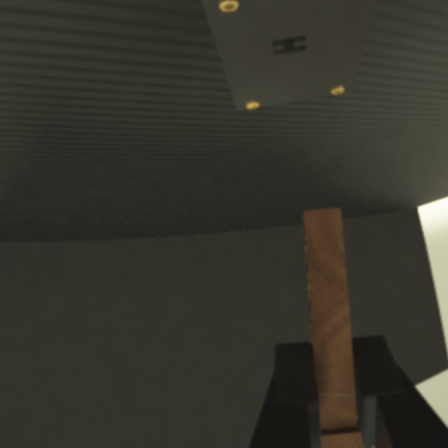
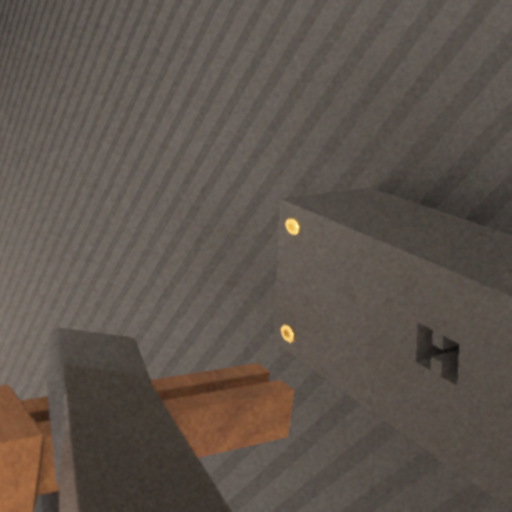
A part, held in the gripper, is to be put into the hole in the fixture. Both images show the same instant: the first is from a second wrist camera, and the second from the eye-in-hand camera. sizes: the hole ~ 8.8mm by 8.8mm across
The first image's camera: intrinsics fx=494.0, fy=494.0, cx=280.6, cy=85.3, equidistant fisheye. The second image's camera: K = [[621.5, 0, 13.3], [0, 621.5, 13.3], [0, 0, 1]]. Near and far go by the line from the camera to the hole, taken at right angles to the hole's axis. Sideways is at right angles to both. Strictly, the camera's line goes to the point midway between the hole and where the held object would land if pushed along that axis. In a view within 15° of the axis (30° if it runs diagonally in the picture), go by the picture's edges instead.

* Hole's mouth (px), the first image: (288, 45)
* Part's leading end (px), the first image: (321, 211)
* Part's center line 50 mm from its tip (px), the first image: (336, 419)
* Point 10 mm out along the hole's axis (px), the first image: (295, 80)
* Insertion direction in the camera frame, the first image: [-0.17, -0.91, 0.37]
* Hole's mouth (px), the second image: (436, 353)
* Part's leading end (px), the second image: (273, 398)
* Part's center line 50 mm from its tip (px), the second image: (31, 445)
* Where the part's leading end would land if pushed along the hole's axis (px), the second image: (436, 352)
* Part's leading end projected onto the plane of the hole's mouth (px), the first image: (288, 45)
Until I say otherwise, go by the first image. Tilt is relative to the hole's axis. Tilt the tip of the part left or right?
Left
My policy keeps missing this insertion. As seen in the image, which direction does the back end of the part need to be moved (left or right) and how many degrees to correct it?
Right, 6 degrees
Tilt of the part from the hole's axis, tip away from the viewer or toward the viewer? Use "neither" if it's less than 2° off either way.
Away
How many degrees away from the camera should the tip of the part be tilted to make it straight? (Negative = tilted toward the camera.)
-4°
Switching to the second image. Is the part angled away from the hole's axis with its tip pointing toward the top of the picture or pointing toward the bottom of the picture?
Down
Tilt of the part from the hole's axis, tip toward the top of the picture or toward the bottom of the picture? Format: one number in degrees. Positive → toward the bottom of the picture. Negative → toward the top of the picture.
3
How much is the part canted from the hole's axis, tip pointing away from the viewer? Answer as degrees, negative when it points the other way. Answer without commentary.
7
